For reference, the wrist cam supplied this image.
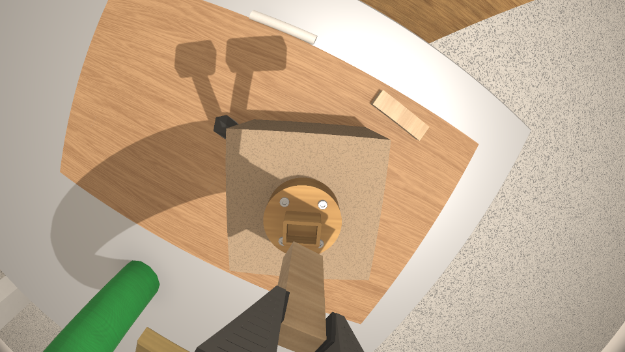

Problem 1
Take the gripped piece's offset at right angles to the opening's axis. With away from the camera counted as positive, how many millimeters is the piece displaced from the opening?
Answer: 1.9 mm
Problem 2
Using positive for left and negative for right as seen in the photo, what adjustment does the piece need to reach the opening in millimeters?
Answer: +1.6 mm
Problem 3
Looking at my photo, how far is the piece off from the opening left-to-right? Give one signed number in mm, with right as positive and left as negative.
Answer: +1.6 mm
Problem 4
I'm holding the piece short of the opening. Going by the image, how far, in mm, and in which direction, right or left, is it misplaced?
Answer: 1.6 mm, right
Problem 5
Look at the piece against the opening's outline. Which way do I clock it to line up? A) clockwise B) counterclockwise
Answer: B
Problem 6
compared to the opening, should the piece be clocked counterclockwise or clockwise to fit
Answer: counterclockwise
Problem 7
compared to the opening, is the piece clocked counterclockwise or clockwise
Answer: clockwise
